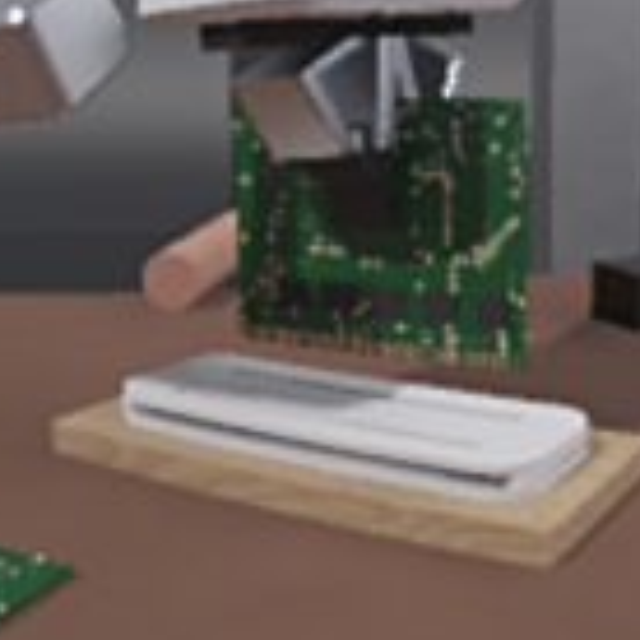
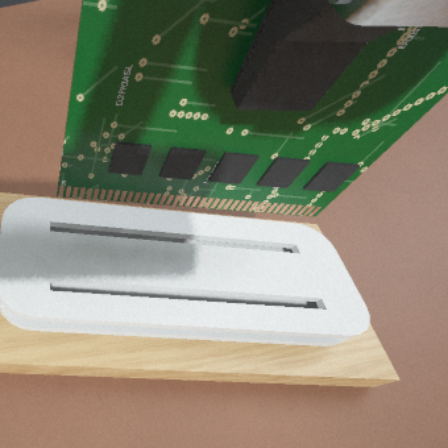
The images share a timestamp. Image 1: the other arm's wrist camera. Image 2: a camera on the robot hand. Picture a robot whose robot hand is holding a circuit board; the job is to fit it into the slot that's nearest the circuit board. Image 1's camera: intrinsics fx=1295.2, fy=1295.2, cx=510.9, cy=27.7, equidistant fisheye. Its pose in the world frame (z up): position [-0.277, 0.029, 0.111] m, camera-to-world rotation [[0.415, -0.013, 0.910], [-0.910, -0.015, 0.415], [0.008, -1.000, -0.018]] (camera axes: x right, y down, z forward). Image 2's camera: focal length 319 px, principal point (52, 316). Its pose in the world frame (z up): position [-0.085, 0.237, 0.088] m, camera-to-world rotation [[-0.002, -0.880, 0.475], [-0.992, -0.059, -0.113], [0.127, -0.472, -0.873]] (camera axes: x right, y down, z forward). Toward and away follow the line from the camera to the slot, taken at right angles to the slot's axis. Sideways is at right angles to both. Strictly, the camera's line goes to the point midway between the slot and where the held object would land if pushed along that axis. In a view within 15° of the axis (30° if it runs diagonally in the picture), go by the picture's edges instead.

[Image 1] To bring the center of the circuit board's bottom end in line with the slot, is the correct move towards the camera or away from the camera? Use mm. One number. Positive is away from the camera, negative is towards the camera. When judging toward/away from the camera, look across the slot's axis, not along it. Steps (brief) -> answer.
Image 1: lower end at (375, 355), slot at (365, 394)
Image 2: lower end at (190, 205), slot at (179, 238)
Let g be the gap along the axis, d the offset away from image 1's camera, and s the offset to the right in image 1
s ≈ 2.4 mm
In image 1 it looks 9.6 mm out along the axis: 0.96 g + 0.3 d = 9.6
In image 2 it looks -3.0 mm across the axis (right is positive): -0.92 d + 0.4 s = -3.0
Solving: g = 8.7 mm, d = 4.3 mm
=> -4.3
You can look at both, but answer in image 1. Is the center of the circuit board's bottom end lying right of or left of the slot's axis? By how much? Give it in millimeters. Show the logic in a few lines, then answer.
Lower end at (375, 355), slot at (365, 394)
Gap along the axis ≈ 8.8 mm
Pushed straight in, it lands at (375, 389)
Its miss has a component of 9.7 px right
Scale that way ≈ 4.07 px/mm
Offset = 9.7 / 4.07 = 2.4 mm
=> 2.4 mm right
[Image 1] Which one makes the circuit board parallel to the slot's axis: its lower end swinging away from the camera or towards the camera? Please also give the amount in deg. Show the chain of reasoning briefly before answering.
If it were straight, the circuit board would be seen about 74° from end-on
It's seen about 76° from end-on
Its upper end leans 76 - 74 = 2° away from the camera, so its lower end points towards the camera
=> 2° away
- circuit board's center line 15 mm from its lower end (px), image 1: (373, 295)
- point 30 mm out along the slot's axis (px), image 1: (364, 275)
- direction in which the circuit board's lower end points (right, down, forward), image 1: [0.01, 1.00, -0.01]
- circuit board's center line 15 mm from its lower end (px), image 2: (217, 160)
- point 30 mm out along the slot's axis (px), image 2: (240, 151)
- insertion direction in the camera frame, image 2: [-0.13, 0.47, 0.87]
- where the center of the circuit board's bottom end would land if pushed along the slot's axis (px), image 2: (176, 226)
